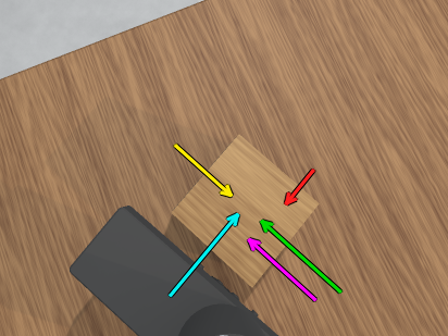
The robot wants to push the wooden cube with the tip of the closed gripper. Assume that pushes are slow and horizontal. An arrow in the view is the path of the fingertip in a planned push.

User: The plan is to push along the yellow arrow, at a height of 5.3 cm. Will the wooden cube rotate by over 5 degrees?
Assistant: No
